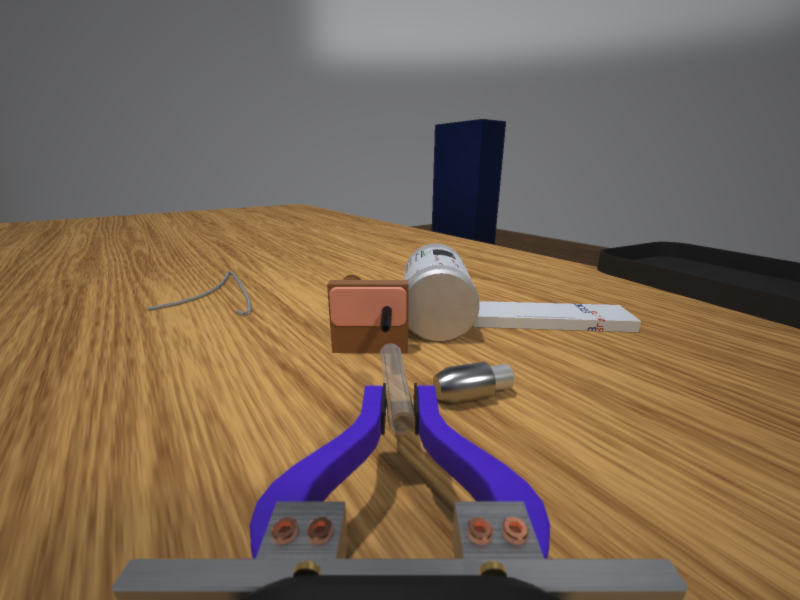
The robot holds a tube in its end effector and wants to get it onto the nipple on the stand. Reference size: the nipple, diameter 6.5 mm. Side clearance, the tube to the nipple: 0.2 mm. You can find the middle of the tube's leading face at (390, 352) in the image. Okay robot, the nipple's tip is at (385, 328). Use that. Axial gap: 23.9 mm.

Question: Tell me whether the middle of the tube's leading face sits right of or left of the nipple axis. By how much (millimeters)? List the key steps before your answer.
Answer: Leading end at (390, 352), nipple at (385, 328)
Gap along the axis ≈ 23.9 mm
Pushed straight on, it lands at (391, 331)
Its miss has a component of 6.3 px right
Scale that way ≈ 1.83 px/mm
Offset = 6.3 / 1.83 = 3.4 mm
Answer: right, 3.4 mm
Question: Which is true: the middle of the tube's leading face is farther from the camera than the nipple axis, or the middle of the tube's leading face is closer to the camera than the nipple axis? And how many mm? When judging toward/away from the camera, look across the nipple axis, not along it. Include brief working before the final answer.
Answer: Leading end at (390, 352), nipple at (385, 328)
Gap along the axis ≈ 23.9 mm
Pushed straight on, it lands at (391, 331)
Its miss has a component of 2.4 px farther from the camera
Scale that way ≈ 1.65 px/mm
Offset = 2.4 / 1.65 = 1.5 mm
Answer: farther, 1.5 mm
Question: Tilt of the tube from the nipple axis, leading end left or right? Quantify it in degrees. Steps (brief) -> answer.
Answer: Leading end at (390, 352)
50 mm back along its center line: (402, 420)
If it were straight, that would be at (387, 420)
The difference has a component of 15.1 px right
At about 2.79 px/mm, that's 15.1 / 2.79 = 5.4 mm
Its rear end leans asin(5.4 / 50) = 6° that way, so its leading end points left
Answer: left, 6°
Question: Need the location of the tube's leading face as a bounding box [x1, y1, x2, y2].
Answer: [380, 343, 400, 361]
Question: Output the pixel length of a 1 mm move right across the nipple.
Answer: 1.8
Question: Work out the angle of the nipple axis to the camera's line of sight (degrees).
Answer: 25°
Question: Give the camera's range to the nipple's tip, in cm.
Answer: 19.9 cm
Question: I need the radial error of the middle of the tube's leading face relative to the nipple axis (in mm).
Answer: 3.7 mm
